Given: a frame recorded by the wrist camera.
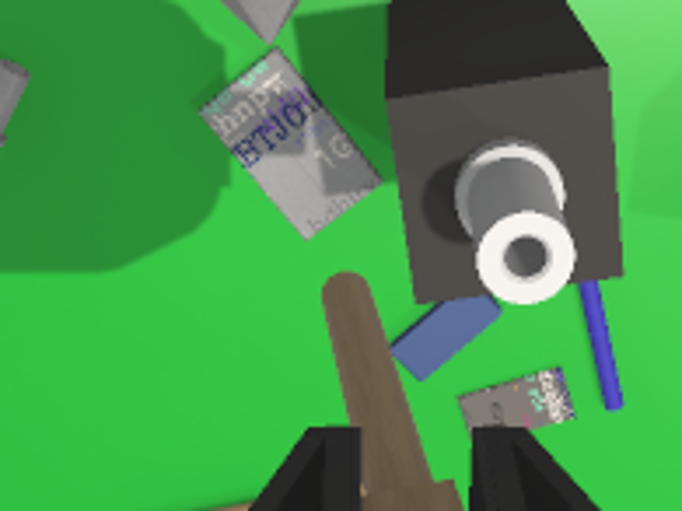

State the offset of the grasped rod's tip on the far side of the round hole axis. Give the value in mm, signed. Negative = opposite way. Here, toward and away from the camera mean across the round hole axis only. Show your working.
Tip at x=345, y=295, round hole at x=526, y=258
Gap along the axis ≈ 37.9 mm
Pushed straight in, it lands at x=352, y=208
Its miss has a component of 70.0 px nearer to the camera
Scale that way ≈ 5.9 px/mm
Offset = 70.0 / 5.9 = 11.9 mm
=> -11.9
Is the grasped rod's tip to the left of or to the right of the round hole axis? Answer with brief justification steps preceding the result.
Tip at x=345, y=295, round hole at x=526, y=258
Gap along the axis ≈ 37.9 mm
Pushed straight in, it lands at x=352, y=208
Its miss has a component of 167.4 px to the left
Scale that way ≈ 6.2 px/mm
Offset = 167.4 / 6.2 = 27.0 mm
=> Left
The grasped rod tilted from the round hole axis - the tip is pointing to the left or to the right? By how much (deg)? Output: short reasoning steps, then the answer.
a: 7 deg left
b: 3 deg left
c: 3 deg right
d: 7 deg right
Tip at x=345, y=295
50 mm back along its center line: x=390, y=456
If it were straight, that would be at x=332, y=474
The difference has a component of 60.0 px to the right
At about 9.72 px/mm, that's 60.0 / 9.72 = 6.2 mm
Its back end leans asin(6.2 / 50) = 7° that way, so its tip points to the left
=> a
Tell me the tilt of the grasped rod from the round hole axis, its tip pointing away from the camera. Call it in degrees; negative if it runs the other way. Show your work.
If it were straight, the grasped rod would be seen about 22° from end-on
It's seen about 20° from end-on
Its back end leans 22 - 20 = 2° nearer to the camera, so its tip points further from the camera
=> 2
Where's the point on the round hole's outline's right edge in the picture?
x=547, y=256
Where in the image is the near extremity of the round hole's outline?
x=524, y=238
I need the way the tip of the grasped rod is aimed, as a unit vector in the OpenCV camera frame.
[-0.10, -0.42, 0.90]
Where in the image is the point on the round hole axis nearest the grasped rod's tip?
x=550, y=353
